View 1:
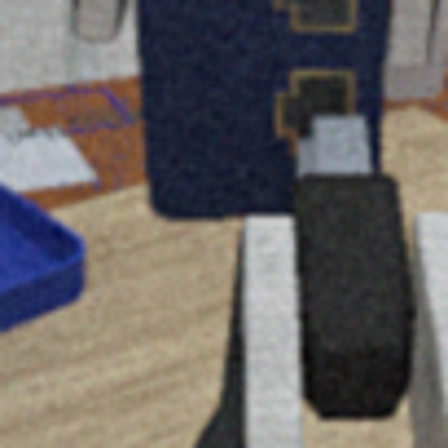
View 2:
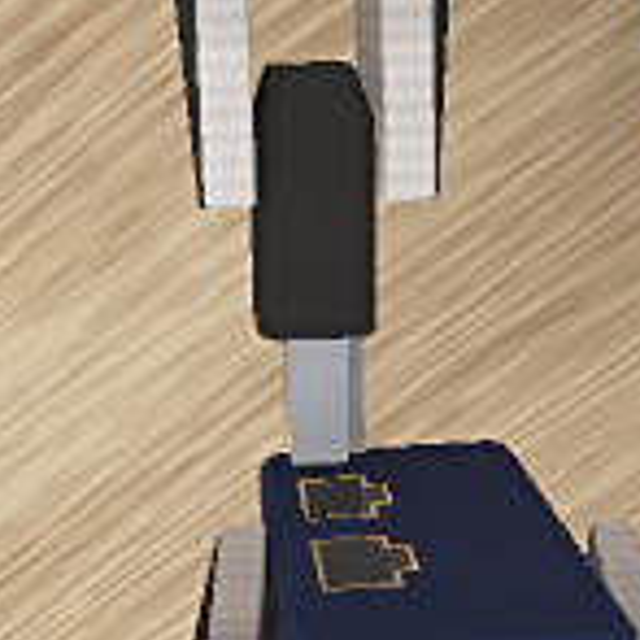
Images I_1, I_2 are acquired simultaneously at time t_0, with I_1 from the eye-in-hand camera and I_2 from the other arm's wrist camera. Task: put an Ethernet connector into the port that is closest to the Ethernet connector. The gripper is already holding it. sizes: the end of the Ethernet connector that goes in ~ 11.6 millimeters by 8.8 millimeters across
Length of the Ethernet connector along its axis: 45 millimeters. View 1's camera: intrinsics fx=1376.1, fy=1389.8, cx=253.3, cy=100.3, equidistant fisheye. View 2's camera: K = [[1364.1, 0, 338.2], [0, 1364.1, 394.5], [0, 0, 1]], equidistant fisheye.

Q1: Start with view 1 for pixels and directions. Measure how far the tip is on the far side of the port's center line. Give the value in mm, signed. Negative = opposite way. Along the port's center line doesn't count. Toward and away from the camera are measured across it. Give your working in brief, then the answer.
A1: View 1: tip at (338, 153), port at (322, 113)
View 2: tip at (316, 448), port at (336, 497)
Let g be the gap along the axis, d the offset away from view 1's camera, and s the offset to the right in view 1
s ≈ 1.6 mm
In view 1 it looks 5.6 mm out along the axis: 0.54 g + 0.84 d - 0.01 s = 5.6
In view 2 it looks 5.9 mm out along the axis: 0.94 g + 0.35 d - 0.07 s = 5.9
Solving: g = 5.1 mm, d = 3.4 mm
=> 3.4
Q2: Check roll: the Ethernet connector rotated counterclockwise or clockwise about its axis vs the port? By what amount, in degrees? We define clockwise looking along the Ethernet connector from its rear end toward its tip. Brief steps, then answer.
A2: Across its tip, its midline runs from (306, 154) to (371, 153)
Matched to the port, that would run from (306, 154) to (371, 153)
So it's rolled about 0°
=> 0 deg
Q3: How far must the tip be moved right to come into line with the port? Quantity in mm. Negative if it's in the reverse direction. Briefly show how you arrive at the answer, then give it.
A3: Tip at (338, 153), port at (322, 113)
Gap along the axis ≈ 5.2 mm
Pushed straight in, it lands at (336, 132)
Its miss has a component of 11.9 px right
Scale that way ≈ 7.31 px/mm
Offset = 11.9 / 7.31 = 1.6 mm
=> -1.6
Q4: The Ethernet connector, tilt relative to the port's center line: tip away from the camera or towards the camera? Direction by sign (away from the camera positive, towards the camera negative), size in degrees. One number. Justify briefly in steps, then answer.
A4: If it were straight, the Ethernet connector would be seen about 34° from end-on
It's seen about 34° from end-on
Its rear end leans 34 - 34 = 0°
=> 0
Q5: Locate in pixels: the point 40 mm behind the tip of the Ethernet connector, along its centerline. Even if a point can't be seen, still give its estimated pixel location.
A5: (355, 356)
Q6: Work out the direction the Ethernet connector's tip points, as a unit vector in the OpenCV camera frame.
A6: [0.00, -0.53, 0.85]
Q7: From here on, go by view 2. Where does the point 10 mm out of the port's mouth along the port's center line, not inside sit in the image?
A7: (333, 415)
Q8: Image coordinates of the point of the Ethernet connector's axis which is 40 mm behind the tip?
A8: (309, 106)
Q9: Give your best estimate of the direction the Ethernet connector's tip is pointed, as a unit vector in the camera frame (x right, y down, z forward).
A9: [0.02, 0.96, 0.28]
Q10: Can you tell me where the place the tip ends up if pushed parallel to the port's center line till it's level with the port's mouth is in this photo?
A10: (317, 489)
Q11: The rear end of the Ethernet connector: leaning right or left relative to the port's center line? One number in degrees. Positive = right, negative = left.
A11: 1
